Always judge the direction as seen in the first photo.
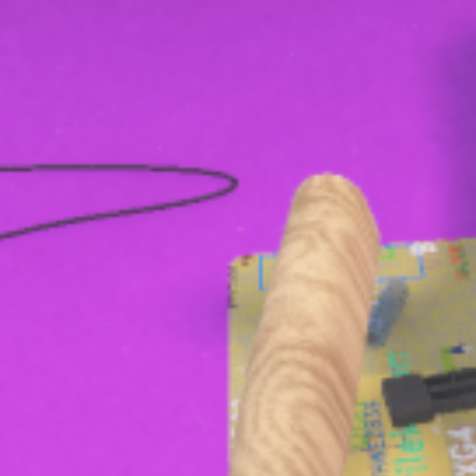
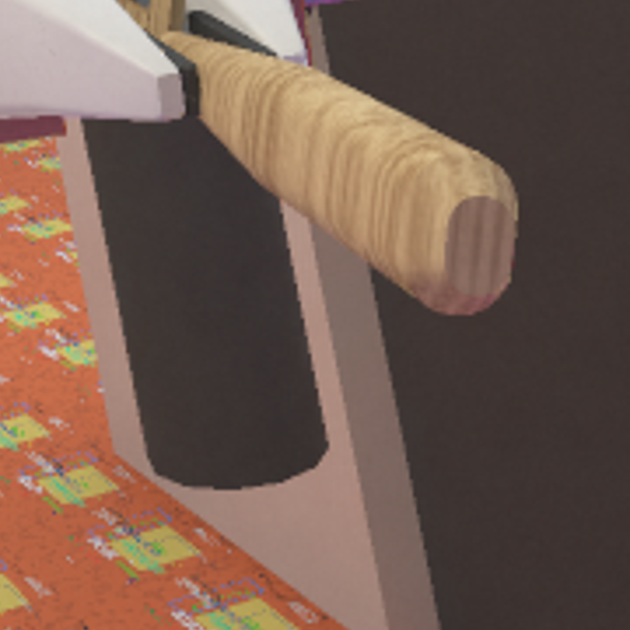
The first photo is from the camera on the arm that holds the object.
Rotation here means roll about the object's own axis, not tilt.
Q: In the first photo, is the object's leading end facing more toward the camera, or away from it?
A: Away
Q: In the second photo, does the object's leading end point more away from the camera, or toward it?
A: Toward
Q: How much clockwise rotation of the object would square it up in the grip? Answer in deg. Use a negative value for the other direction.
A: 15.1
